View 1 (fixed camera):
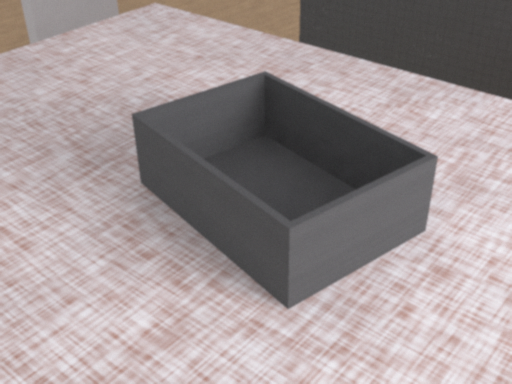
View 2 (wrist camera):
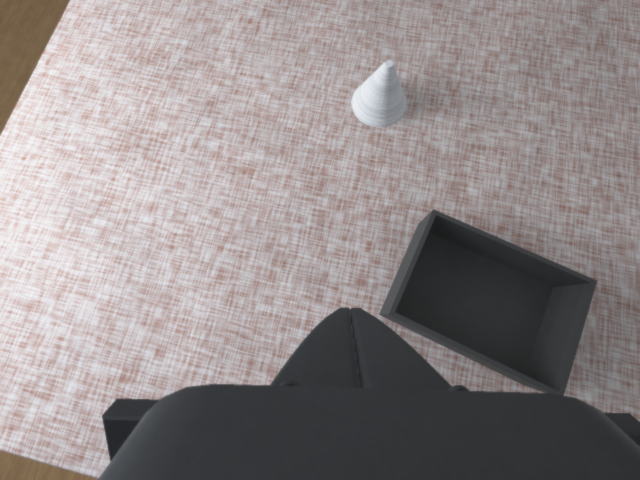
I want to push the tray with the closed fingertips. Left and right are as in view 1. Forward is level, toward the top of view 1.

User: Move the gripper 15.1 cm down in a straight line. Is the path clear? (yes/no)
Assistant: yes
